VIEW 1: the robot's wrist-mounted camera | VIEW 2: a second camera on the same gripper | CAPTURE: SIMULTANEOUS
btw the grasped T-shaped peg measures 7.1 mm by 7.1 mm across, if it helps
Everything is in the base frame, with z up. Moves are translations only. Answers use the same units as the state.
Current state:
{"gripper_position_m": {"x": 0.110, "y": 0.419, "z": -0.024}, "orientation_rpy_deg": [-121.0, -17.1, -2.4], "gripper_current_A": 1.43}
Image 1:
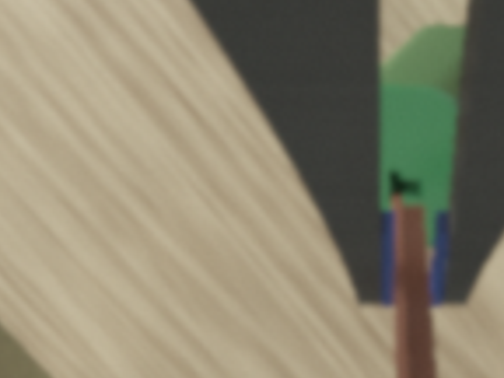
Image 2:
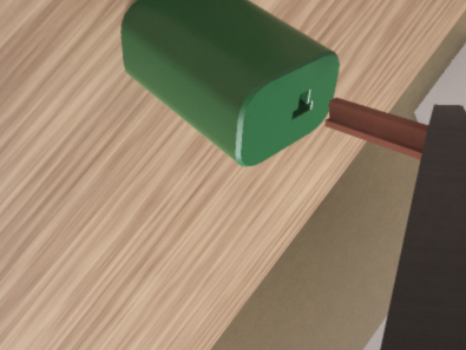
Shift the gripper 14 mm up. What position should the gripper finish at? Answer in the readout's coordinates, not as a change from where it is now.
{"x": 0.110, "y": 0.419, "z": -0.010}
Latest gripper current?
1.43 A
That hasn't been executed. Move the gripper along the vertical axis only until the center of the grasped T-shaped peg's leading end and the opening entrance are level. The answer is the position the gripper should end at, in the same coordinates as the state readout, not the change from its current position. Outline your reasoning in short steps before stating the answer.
Now at {"x": 0.110, "y": 0.419, "z": -0.024}
Move by {"x": 0.000, "y": 0.000, "z": -0.010}
x: 0.110 + 0.000 = 0.110
y: 0.419 + 0.000 = 0.419
z: -0.024 - 0.010 = -0.034
Answer: {"x": 0.110, "y": 0.419, "z": -0.034}
